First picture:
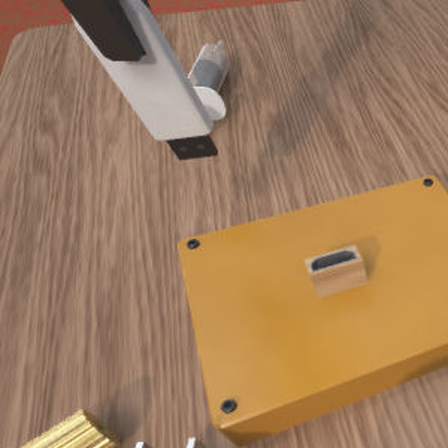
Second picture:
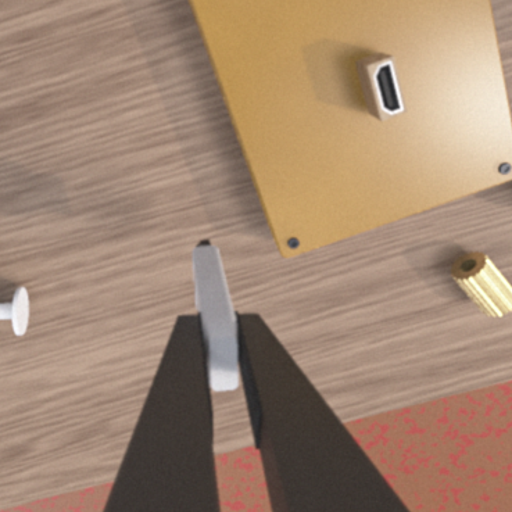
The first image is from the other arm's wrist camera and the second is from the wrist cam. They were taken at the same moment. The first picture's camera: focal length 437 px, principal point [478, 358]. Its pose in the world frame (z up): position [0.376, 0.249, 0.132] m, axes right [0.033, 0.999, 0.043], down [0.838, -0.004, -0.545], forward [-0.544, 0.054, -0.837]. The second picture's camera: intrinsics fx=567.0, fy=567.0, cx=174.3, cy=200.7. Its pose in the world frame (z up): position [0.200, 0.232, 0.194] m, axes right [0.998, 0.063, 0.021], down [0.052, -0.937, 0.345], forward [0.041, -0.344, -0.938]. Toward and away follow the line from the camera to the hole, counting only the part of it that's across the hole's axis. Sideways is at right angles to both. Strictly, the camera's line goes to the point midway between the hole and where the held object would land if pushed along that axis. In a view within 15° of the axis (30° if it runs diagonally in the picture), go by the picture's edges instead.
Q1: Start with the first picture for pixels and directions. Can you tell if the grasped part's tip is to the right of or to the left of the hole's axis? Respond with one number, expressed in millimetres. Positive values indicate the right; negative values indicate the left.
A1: -27.0
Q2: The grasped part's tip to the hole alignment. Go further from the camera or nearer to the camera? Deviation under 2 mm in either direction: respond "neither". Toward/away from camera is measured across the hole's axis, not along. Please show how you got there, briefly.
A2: The first picture: tip at [199, 154], hole at [333, 259]
The second picture: tip at [203, 258], hole at [387, 89]
Let g be the gap along the axis, d the offset away from the first picture's camera, and s the offset to the right in the first picture
s ≈ -27.0 mm
In the first picture it looks 48.3 mm out along the axis: 0.74 g + 0.67 d + 0.08 s = 48.3
In the second picture it looks -26.0 mm out along the axis: 0.39 g - 0.64 d - 0.66 s = -26.0
Solving: g = 4.0 mm, d = 70.9 mm
=> nearer
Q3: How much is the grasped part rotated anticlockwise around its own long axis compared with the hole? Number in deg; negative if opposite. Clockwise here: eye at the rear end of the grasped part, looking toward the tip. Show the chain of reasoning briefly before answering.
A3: Across its tip, its midline runs from [180, 157] to [218, 152]
Matched to the hole, that would run from [180, 160] to [218, 149]
So it's rolled about 17° clockwise
=> -17
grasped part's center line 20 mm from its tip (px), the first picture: [165, 101]
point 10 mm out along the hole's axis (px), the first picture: [325, 236]
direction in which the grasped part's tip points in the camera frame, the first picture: [0.03, 0.51, 0.86]
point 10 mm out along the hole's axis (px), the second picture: [400, 95]
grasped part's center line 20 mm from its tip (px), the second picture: [210, 294]
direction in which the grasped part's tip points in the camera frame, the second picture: [-0.05, -0.42, 0.91]
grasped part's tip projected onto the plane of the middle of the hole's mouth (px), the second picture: [202, 252]
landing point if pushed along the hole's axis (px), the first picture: [205, 165]
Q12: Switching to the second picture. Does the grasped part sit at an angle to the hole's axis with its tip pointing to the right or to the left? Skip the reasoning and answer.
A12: left
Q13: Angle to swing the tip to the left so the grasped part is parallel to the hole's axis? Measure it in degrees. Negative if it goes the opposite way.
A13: -2
